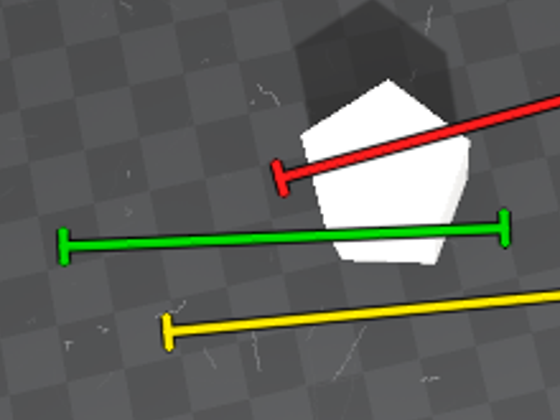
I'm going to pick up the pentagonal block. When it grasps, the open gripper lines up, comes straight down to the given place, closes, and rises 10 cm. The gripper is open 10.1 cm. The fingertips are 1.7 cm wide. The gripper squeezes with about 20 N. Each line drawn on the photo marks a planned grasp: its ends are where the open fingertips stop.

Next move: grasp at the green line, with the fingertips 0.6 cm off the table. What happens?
It's held firmly, and lifts cleanly.
